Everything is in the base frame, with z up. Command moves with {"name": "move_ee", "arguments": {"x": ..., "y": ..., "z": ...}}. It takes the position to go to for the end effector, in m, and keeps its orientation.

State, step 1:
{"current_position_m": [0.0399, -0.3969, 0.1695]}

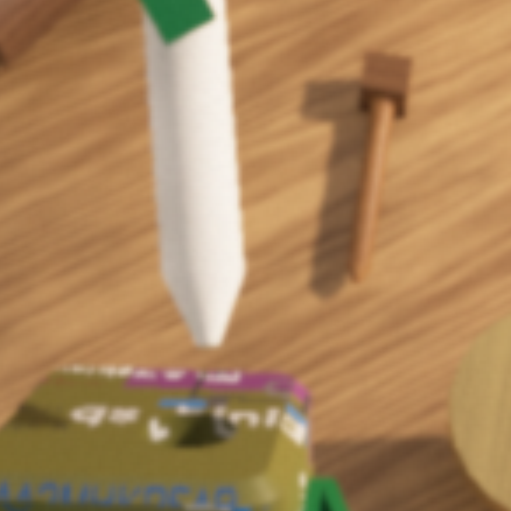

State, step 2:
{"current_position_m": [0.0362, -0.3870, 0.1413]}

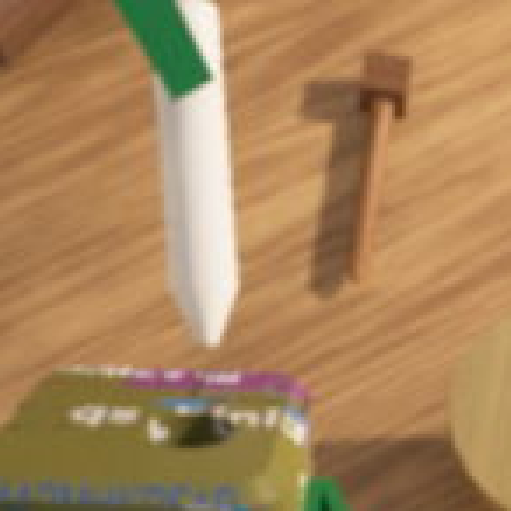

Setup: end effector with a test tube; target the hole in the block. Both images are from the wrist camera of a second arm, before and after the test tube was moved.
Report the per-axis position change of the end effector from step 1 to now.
[-0.0037, 0.0099, -0.0282]
